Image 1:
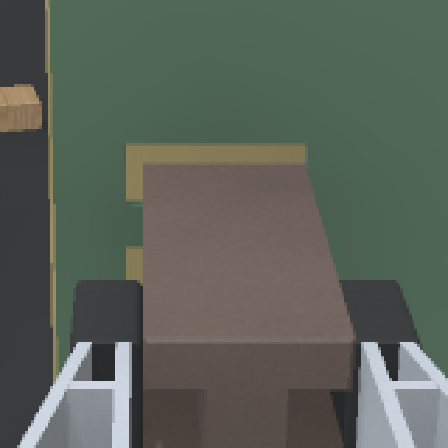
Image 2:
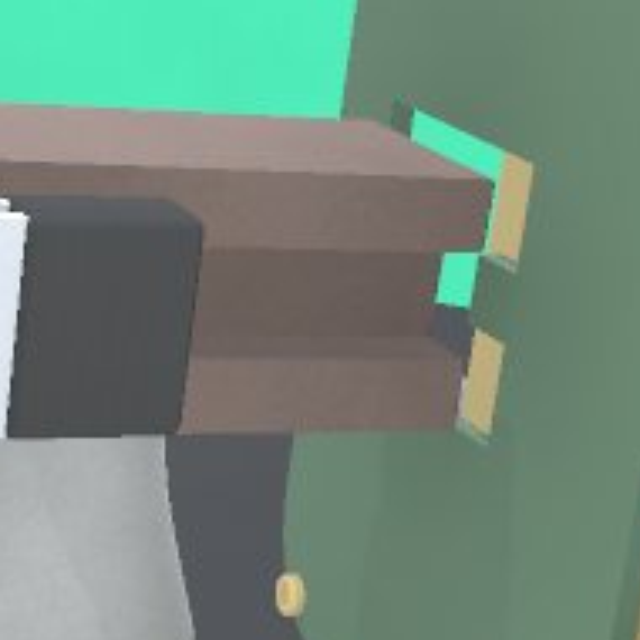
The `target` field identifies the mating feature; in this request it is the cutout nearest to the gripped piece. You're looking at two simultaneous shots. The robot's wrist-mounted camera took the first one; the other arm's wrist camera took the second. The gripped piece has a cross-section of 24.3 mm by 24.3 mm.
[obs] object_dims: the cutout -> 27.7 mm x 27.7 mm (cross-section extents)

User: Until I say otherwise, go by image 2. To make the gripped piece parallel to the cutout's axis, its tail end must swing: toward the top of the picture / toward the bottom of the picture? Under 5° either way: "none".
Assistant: none
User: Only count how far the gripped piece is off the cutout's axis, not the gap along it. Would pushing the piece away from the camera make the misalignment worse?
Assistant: No
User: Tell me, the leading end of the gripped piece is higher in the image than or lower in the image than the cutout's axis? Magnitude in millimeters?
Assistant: lower, 0.3 mm
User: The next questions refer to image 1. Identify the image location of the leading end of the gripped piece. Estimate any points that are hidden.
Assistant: [222, 236]
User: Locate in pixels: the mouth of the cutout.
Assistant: [215, 227]
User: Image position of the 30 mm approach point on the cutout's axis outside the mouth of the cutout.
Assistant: [226, 324]
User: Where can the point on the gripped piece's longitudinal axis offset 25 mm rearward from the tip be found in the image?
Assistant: [232, 316]
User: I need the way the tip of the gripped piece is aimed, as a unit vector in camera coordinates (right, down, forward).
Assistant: [0.00, -0.31, 0.95]
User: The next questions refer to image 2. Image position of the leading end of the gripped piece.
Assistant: [416, 270]
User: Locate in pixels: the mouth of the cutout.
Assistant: [438, 268]
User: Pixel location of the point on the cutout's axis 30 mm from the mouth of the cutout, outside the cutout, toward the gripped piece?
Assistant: [157, 264]
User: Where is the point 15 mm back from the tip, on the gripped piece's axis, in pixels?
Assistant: [277, 268]
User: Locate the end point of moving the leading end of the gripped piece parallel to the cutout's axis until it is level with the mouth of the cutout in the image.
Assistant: [443, 271]
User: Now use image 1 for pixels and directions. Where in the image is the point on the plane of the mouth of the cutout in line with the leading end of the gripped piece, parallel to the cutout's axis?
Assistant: [220, 227]
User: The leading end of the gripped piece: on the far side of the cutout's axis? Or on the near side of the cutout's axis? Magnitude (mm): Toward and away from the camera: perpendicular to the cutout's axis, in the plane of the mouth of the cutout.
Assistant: far side, 0.1 mm
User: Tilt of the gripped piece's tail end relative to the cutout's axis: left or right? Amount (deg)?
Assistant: 0.0°
